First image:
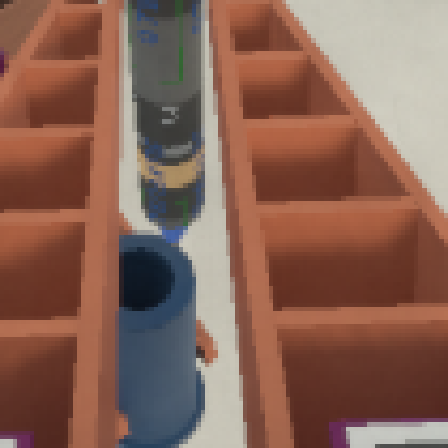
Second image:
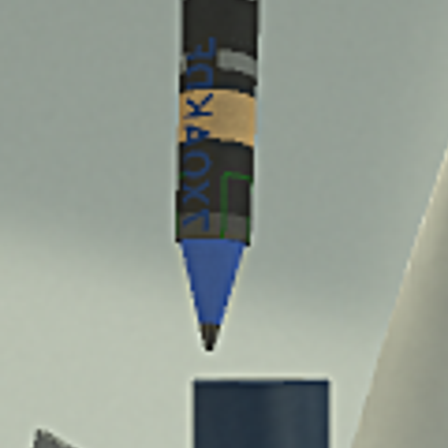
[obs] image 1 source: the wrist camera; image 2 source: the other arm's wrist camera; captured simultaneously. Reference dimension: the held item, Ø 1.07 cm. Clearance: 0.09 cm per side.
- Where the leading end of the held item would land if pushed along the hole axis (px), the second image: (209, 379)

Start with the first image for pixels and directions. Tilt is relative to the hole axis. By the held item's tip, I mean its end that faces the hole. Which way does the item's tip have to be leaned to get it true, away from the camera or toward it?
Toward

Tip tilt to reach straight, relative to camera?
3.6° toward the camera.
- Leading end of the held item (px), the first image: (174, 245)
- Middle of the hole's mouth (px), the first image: (139, 279)
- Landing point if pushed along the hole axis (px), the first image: (174, 258)
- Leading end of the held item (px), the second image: (209, 351)

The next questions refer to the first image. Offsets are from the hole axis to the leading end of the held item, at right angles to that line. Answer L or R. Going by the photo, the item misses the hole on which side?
R

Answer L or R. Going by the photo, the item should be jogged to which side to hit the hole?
L
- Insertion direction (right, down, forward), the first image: [0.03, 0.73, 0.68]

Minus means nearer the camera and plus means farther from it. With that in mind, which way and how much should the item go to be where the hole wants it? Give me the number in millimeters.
-4 mm

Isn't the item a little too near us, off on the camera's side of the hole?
No
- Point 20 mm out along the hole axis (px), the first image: (134, 214)
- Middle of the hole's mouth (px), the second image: (261, 379)
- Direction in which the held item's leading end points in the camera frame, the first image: [0.03, 0.69, 0.72]
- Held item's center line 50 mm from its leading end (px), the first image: (167, 77)
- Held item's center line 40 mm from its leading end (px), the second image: (219, 56)
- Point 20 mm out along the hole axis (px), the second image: (261, 234)

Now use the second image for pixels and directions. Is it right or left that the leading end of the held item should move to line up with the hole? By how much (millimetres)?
Right, 7 mm
